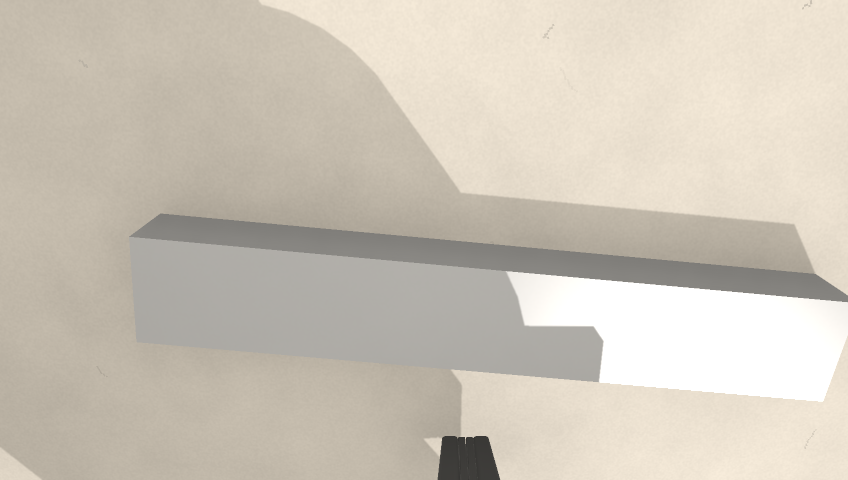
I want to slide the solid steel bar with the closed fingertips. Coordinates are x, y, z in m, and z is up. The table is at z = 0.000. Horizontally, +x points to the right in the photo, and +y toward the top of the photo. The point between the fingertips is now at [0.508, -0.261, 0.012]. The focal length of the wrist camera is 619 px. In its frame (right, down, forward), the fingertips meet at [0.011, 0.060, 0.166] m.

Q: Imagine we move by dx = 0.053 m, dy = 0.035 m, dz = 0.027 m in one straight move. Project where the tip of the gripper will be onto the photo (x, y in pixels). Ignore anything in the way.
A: [730, 416]

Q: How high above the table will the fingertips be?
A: 0.039 m

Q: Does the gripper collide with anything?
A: No

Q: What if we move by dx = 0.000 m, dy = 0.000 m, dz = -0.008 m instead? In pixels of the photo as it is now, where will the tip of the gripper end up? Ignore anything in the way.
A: [463, 445]
